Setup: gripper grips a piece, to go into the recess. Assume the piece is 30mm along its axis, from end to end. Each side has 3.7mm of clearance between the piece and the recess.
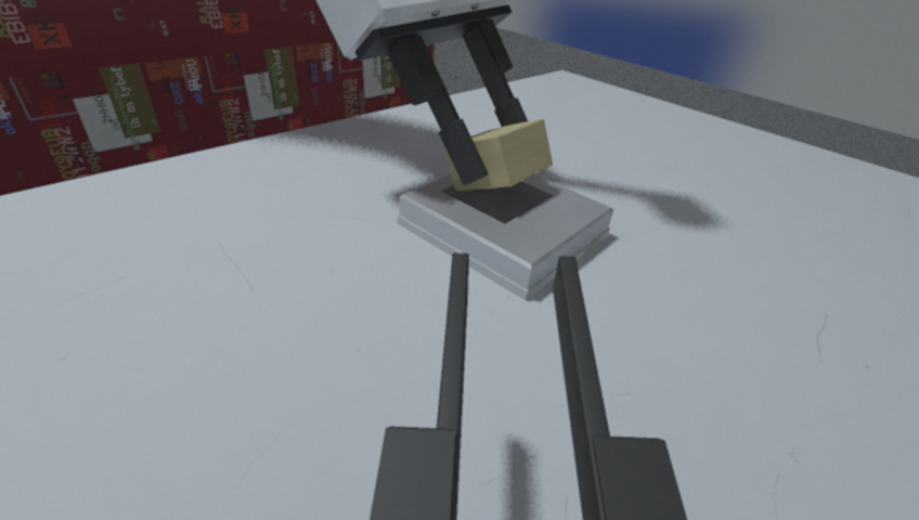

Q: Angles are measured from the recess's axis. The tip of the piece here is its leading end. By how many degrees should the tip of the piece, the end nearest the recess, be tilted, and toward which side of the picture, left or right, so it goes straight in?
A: 21° to the left
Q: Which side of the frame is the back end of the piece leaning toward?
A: Left
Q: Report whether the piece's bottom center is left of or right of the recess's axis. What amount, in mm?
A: 2.9 mm right
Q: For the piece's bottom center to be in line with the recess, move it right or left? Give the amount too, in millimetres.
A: 2.9 mm left
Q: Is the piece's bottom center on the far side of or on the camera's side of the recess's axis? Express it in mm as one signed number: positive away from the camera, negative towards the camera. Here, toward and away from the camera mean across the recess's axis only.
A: 2.4
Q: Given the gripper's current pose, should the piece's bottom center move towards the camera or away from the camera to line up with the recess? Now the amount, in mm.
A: 2.4 mm towards
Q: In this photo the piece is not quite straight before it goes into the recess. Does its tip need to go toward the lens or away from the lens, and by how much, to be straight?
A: Away from the lens, 16°
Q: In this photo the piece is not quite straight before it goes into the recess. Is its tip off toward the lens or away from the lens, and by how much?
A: Toward the lens, 16°
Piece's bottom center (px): (504, 178)
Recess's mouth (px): (497, 193)
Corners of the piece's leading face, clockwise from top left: (457, 191), (499, 172), (551, 165), (510, 186)
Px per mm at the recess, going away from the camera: 0.7
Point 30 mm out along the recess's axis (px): (503, 151)
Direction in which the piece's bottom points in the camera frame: [0.26, 0.92, 0.31]
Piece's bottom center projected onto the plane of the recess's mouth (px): (502, 192)
